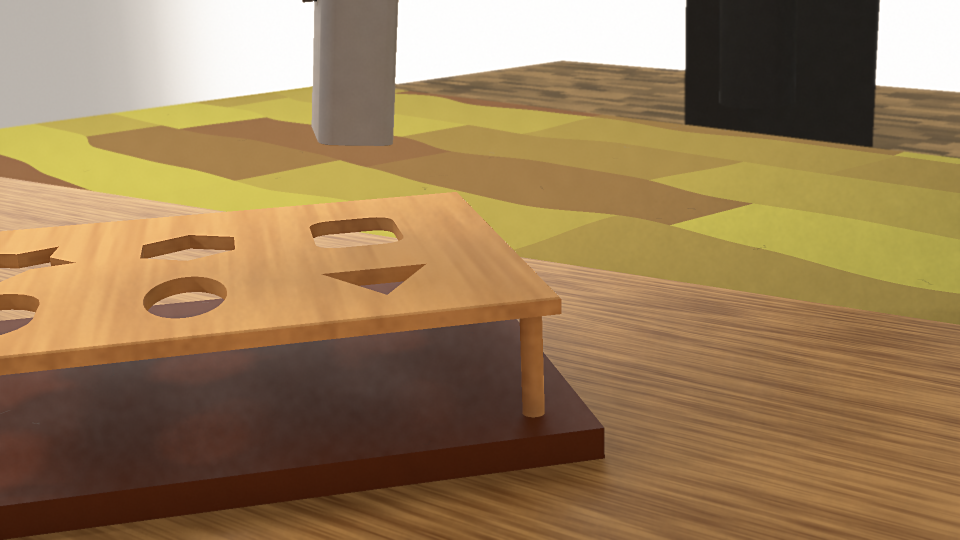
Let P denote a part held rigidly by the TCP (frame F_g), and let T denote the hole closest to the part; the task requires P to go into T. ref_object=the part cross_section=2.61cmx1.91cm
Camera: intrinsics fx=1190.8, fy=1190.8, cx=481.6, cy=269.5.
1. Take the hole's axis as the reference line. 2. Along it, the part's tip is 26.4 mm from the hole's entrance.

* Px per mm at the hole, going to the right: 3.8
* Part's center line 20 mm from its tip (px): x=353, y=57

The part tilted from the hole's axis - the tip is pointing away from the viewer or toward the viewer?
Away

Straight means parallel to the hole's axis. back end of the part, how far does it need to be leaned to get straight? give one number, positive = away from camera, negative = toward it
+3°

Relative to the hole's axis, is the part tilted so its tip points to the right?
No
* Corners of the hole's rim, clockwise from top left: x=307, y=223, x=390, y=215, x=407, y=241, x=317, y=249
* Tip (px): x=351, y=135
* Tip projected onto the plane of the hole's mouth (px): x=358, y=233
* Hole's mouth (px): x=355, y=231

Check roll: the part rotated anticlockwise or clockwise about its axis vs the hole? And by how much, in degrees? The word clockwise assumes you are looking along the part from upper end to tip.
0 deg

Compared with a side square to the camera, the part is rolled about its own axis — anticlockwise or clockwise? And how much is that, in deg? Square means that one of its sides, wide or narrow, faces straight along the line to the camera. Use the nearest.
7 deg anticlockwise
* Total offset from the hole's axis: 2 mm
